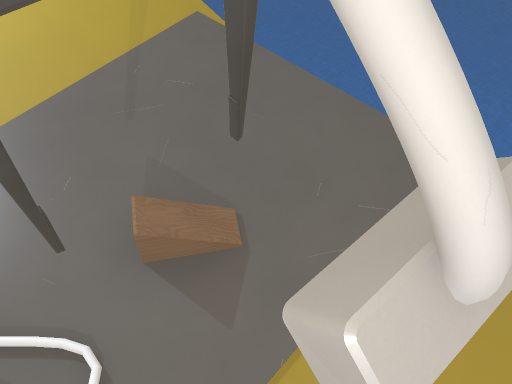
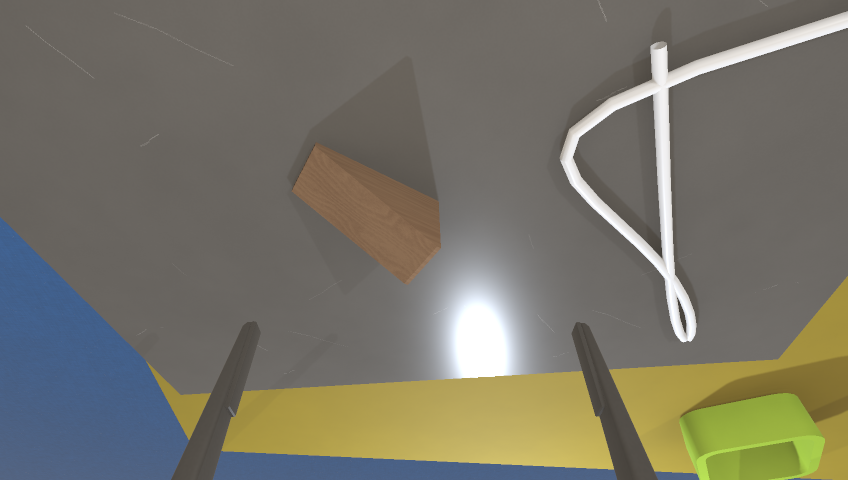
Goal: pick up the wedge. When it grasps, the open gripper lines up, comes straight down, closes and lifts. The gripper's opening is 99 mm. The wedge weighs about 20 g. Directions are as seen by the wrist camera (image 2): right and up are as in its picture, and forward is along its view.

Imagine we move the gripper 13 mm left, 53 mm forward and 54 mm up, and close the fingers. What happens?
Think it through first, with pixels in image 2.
Open fingertips: (273, 178) and (501, 180)
Their height above the table: 13 mm
Way in: clear.
The fingers overlap it by 2 mm from their tips.
They meet a corner or a slope.
That's too steep for friction to hold.
Answer: It slips out of the fingers as they lift.

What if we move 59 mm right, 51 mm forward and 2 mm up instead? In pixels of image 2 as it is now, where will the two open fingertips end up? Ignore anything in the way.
(442, 299) and (671, 300)

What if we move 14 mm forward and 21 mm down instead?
(274, 379) and (559, 379)

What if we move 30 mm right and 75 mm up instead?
(355, 86) and (668, 89)
